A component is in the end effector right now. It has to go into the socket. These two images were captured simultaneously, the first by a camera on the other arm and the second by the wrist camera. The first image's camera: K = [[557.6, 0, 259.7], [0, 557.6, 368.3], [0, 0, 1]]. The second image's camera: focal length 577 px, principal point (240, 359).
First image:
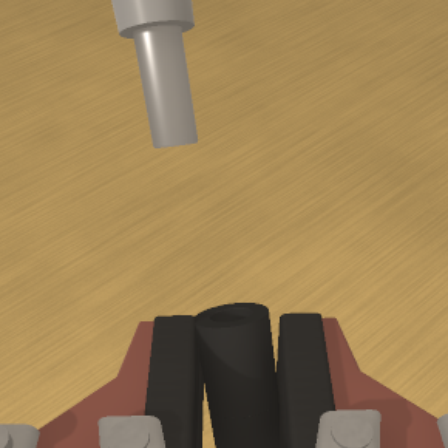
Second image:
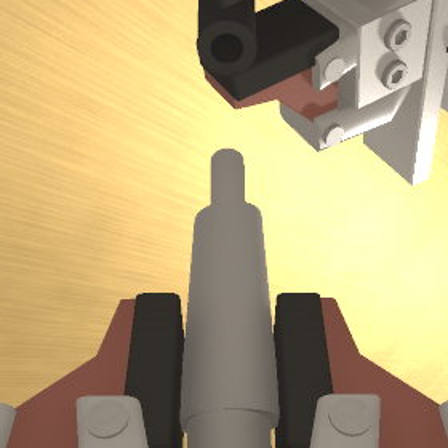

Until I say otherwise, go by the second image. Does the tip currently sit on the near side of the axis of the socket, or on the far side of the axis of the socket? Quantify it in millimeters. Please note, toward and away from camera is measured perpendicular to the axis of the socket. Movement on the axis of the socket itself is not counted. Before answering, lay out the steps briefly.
The second image: tip at (227, 160), socket at (226, 49)
The first image: tip at (176, 145), socket at (230, 314)
Let g be the gap along the axis, d the offset away from the second image's camera, and s the offset to the right in the second image
s ≈ 0.0 mm
In the second image it looks 15.7 mm out along the axis: 0.59 g + 0.81 d = 15.7
In the first image it looks 20.9 mm out along the axis: 0.95 g + 0.06 d - 0.3 s = 20.9
Solving: g = 21.8 mm, d = 3.5 mm
Final answer: 3.5 mm to the far side
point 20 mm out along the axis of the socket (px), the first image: (207, 156)
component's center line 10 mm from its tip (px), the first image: (160, 50)
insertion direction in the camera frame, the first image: [0.12, 0.91, 0.40]
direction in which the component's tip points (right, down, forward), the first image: [0.12, 0.91, 0.40]
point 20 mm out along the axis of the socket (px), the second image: (227, 134)
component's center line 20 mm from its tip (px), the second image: (228, 263)
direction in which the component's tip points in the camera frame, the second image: [-0.01, -0.90, 0.43]
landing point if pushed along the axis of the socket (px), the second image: (226, 68)
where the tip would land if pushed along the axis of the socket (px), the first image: (204, 316)

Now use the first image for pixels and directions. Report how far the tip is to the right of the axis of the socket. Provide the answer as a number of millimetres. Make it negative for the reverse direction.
-3.6

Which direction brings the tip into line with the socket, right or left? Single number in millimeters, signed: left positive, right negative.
-3.6
